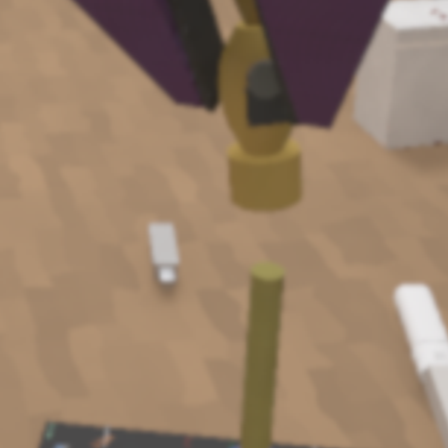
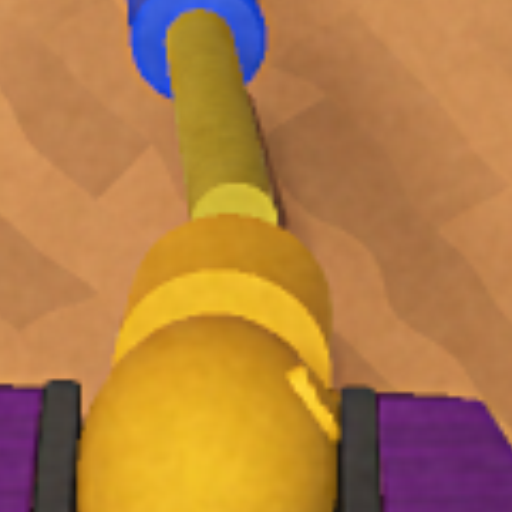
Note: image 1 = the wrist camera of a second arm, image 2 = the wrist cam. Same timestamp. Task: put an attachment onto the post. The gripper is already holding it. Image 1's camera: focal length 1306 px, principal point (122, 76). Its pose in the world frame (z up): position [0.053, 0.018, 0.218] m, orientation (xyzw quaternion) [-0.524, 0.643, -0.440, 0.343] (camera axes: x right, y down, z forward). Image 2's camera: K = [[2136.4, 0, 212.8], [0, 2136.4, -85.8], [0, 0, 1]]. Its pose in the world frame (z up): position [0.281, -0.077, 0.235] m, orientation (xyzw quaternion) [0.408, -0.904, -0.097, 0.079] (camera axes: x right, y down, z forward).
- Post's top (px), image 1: (267, 270)
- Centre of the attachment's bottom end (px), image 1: (266, 198)
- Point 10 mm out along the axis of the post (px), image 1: (271, 218)
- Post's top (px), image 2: (234, 224)
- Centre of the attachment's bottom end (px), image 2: (230, 307)
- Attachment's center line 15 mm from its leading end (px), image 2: (213, 425)
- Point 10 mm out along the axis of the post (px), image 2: (246, 286)
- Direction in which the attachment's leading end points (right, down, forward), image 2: [0.07, -0.23, 0.97]
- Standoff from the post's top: 13.4 mm
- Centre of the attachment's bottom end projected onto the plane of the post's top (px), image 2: (216, 221)
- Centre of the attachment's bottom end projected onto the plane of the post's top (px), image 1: (261, 268)
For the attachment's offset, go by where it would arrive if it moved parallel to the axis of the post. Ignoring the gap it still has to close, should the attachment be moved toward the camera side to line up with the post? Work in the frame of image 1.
Yes
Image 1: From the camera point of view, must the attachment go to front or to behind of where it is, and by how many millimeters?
To front, 0.6 mm
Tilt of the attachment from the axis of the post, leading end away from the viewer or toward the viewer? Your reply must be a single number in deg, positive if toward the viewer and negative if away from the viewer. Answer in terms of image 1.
3
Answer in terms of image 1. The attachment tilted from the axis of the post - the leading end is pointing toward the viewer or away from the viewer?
Toward
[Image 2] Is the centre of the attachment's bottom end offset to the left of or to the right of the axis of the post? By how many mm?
Left, 1.1 mm
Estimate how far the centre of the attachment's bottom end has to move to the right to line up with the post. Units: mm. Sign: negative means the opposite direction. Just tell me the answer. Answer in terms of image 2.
1.1
